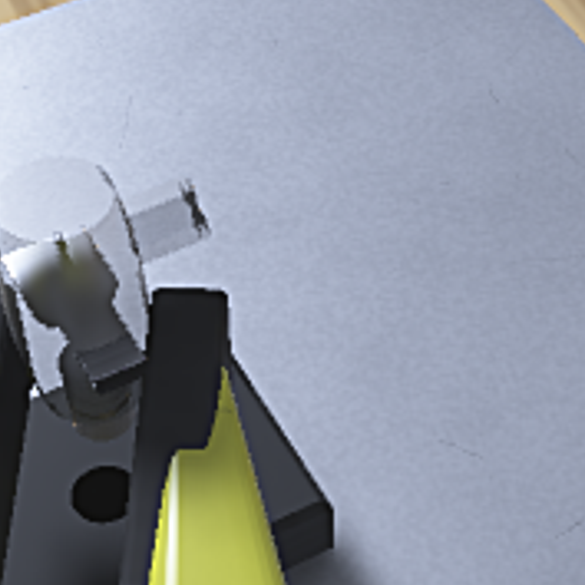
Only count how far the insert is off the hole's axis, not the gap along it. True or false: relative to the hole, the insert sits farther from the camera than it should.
True

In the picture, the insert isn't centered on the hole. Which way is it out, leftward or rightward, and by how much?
Rightward, 1.3 mm

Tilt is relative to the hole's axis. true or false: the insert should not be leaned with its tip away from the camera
false

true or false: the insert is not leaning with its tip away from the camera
true
